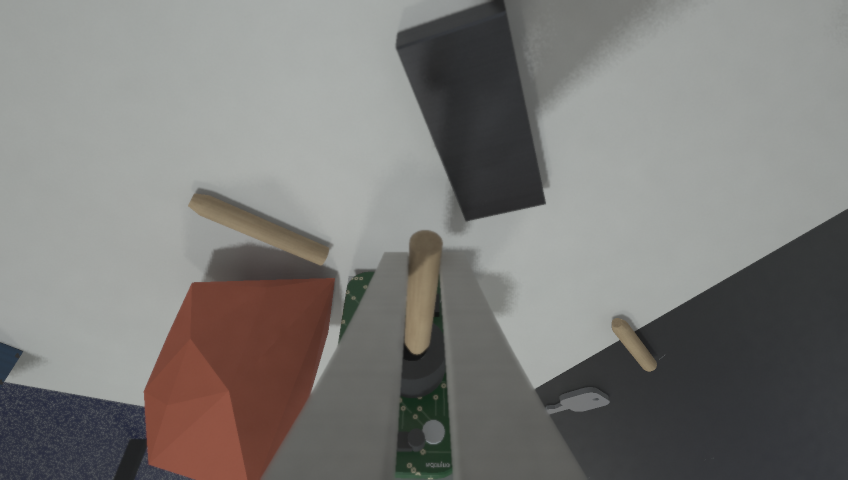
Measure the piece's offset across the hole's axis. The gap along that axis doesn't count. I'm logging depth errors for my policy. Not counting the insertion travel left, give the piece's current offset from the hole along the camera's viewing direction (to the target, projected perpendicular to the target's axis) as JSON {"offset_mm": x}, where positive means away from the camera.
{"offset_mm": -5}
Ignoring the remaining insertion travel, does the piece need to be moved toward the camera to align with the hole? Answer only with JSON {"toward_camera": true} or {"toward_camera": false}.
{"toward_camera": false}
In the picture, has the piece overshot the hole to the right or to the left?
It has overshot to the right.
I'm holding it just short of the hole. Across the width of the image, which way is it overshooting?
To the right.
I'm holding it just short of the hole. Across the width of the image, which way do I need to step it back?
To the left.
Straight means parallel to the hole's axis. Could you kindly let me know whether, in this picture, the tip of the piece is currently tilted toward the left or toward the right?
The tip is tilted toward the left.
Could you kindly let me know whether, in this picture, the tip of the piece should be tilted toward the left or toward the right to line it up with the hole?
The tip should be tilted toward the right.
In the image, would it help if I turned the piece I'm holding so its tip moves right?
Yes
